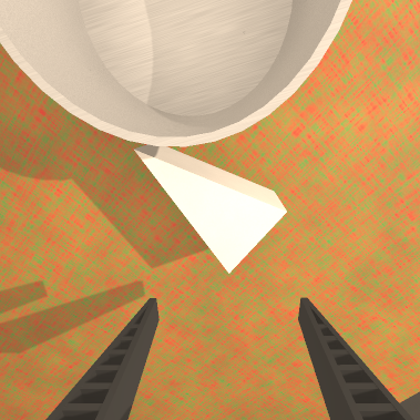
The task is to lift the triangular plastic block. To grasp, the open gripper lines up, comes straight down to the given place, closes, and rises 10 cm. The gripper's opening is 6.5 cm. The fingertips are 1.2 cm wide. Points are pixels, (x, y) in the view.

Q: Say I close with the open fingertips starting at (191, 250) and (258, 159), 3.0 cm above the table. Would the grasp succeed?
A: Yes
